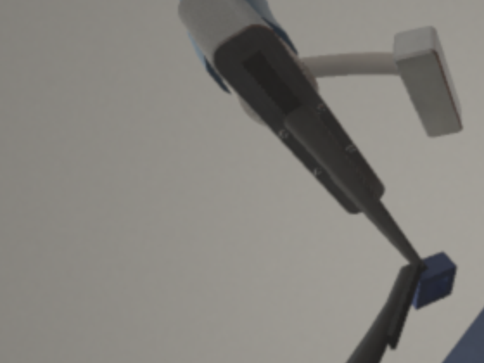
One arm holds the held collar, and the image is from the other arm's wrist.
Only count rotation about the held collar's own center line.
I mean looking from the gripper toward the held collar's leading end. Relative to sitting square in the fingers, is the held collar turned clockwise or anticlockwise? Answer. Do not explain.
anticlockwise
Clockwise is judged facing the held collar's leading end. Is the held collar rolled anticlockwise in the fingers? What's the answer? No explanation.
no
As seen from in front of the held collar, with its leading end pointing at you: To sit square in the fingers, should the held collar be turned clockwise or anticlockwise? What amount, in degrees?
29.9° anticlockwise
